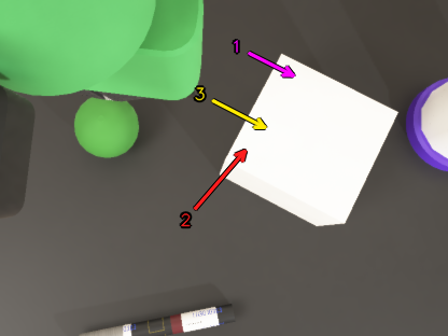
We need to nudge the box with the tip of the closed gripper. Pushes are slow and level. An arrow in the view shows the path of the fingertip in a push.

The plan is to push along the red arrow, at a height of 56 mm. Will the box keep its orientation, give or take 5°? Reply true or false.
false
